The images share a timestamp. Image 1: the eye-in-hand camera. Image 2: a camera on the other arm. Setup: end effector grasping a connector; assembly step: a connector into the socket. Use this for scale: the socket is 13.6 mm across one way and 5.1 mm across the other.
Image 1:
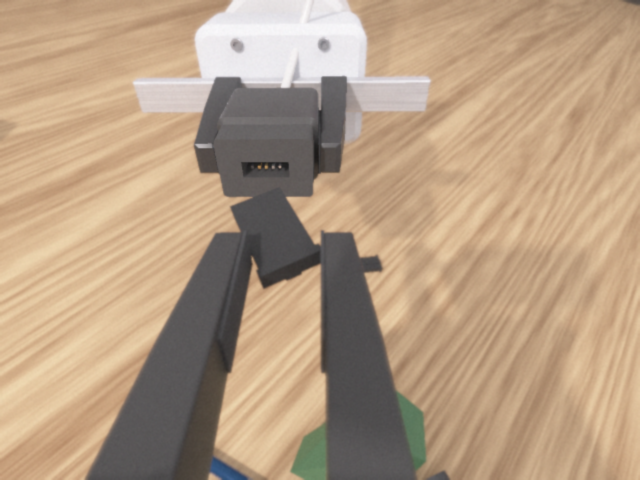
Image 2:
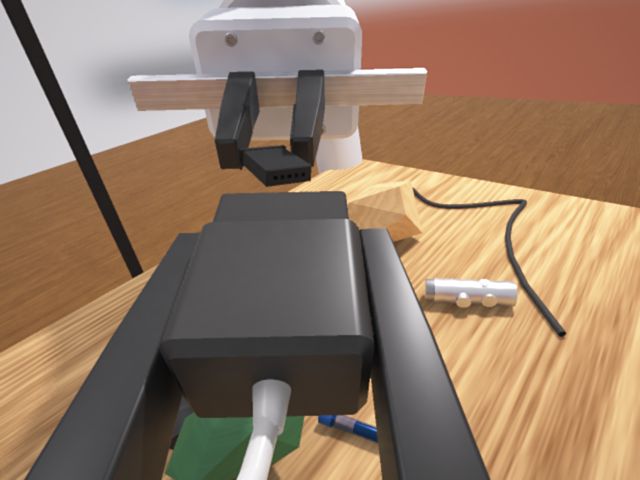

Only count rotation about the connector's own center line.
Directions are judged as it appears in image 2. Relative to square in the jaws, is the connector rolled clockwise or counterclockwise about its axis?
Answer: clockwise
